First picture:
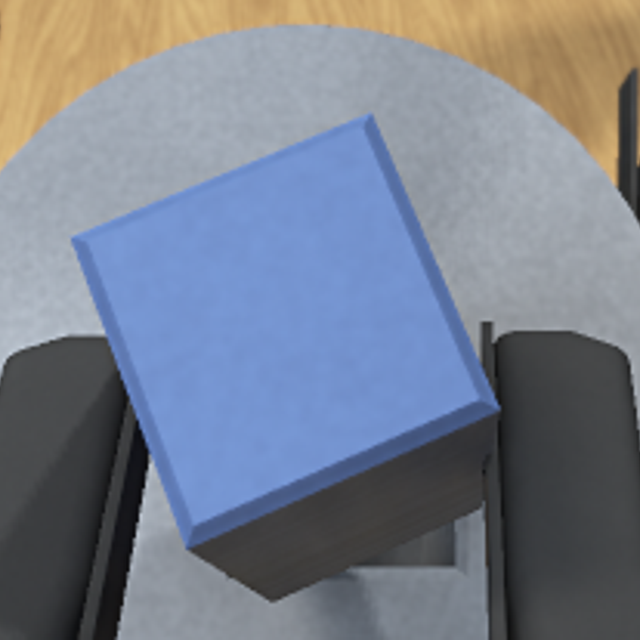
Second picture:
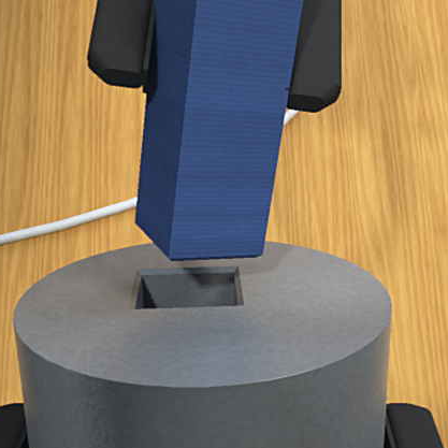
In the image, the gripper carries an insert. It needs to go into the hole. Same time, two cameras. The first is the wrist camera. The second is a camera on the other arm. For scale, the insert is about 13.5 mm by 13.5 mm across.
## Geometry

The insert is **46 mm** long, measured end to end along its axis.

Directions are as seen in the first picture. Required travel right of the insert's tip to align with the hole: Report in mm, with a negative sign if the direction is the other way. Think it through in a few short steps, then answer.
Tip at [335, 450], hole at [350, 454]
Gap along the axis ≈ 6.3 mm
Pushed straight in, it lands at [325, 458]
Its miss has a component of 24.4 px left
Scale that way ≈ 15.61 px/mm
Offset = 24.4 / 15.61 = 1.6 mm
=> +1.6
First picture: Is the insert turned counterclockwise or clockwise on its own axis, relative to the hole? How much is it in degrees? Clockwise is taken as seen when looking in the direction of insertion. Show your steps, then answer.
Across its tip, its midline runs from [241, 491] to [427, 409]
Matched to the hole, that would run from [235, 451] to [435, 448]
So it's rolled about 23° counterclockwise
=> Counterclockwise, 23 degrees
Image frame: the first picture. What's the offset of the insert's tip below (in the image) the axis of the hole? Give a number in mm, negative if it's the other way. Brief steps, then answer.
Tip at [335, 450], hole at [350, 454]
Gap along the axis ≈ 6.3 mm
Pushed straight in, it lands at [325, 458]
Its miss has a component of 4.0 px down in the image
Scale that way ≈ 16.12 px/mm
Offset = 4.0 / 16.12 = 0.2 mm
=> +0.2
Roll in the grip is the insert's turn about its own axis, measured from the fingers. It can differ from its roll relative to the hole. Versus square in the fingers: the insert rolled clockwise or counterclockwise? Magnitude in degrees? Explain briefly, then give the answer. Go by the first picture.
Across its tip, its midline runs from [241, 491] to [427, 409]
Square in the fingers, that would run from [235, 451] to [435, 448]
So it's rolled about 23° counterclockwise
=> Counterclockwise, 23 degrees
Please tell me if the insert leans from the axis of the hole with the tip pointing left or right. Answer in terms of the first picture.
Right
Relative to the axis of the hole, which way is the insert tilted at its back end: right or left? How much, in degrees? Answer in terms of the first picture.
Left, 8 degrees
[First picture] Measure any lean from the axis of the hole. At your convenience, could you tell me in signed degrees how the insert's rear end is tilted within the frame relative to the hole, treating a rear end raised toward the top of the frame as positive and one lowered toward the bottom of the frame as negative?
+2°
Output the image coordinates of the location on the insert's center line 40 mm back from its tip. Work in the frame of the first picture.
[290, 343]
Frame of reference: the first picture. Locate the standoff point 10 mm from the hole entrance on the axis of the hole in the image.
[368, 440]
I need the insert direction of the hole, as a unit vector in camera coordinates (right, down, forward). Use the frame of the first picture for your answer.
[-0.16, 0.32, 0.93]
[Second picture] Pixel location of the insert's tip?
[196, 242]
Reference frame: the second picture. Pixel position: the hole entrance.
[187, 286]
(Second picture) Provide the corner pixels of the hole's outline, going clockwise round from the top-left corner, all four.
[141, 270], [233, 267], [238, 303], [133, 307]
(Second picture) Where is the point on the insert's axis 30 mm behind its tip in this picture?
[224, 15]
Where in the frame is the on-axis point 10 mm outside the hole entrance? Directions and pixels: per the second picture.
[184, 217]
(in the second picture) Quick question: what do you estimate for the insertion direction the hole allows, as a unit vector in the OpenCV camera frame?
[0.01, 0.94, 0.34]
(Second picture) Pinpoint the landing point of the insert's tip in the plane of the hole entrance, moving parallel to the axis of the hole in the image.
[198, 285]
